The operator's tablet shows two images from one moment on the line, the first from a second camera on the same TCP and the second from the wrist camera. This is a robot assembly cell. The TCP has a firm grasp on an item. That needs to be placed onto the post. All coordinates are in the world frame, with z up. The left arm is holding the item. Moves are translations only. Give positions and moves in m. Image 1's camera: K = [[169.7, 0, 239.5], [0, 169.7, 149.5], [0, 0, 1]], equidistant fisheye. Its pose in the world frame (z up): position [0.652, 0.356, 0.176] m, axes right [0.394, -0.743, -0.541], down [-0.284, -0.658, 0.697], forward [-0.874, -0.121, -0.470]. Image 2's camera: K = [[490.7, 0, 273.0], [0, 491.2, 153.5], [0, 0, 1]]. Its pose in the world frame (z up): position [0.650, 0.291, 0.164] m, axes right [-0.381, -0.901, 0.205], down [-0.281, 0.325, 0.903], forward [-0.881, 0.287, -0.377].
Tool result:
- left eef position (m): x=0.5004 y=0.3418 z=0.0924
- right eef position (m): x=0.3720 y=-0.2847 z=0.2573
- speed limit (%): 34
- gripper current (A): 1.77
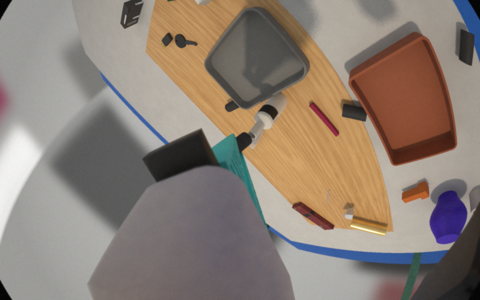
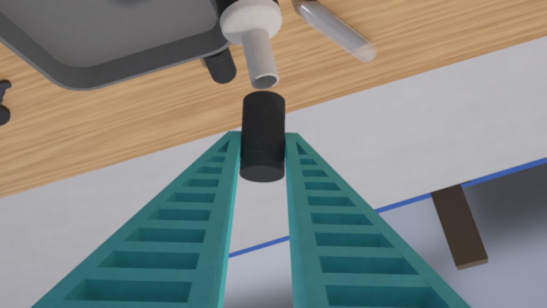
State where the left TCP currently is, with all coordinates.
x=0.5004 y=0.3418 z=0.0924
